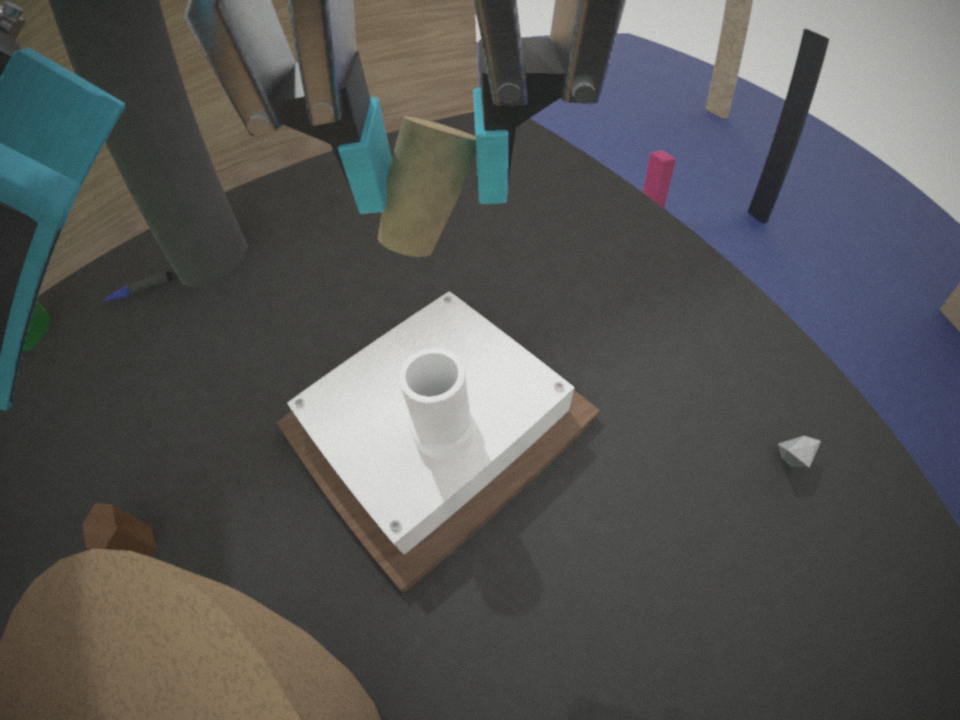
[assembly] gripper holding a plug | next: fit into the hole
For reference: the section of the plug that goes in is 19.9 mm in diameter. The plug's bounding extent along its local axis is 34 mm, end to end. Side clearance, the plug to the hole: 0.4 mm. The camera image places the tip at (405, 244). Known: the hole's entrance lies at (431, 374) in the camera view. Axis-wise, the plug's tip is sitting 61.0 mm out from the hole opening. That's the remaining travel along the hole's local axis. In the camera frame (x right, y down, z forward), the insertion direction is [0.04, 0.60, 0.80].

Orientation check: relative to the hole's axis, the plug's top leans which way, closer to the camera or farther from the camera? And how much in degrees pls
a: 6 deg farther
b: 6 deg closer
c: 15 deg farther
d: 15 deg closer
c
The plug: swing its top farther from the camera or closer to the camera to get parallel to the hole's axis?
Closer
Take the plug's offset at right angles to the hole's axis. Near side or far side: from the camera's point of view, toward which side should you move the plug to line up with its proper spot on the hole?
Near side
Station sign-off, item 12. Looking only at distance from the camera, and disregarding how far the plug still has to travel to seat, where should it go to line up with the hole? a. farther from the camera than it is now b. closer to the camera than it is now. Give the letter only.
b
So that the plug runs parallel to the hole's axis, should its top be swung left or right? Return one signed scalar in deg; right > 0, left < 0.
-26
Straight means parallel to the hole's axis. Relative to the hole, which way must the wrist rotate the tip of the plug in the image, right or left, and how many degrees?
Right, 26 degrees
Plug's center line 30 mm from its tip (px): (437, 142)
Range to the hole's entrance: 17.0 cm
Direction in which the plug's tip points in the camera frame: [-0.33, 0.79, 0.51]
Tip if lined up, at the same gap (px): (405, 246)
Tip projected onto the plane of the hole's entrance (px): (431, 371)
